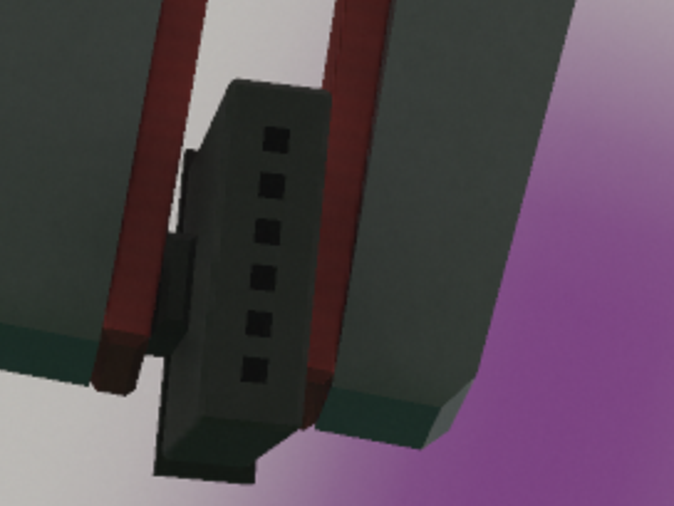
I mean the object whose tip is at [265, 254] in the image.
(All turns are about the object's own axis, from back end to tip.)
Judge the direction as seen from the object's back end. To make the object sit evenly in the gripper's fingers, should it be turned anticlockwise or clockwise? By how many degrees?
Anticlockwise, 5°

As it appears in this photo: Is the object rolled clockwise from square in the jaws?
No

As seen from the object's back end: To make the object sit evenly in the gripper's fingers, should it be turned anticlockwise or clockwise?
Anticlockwise
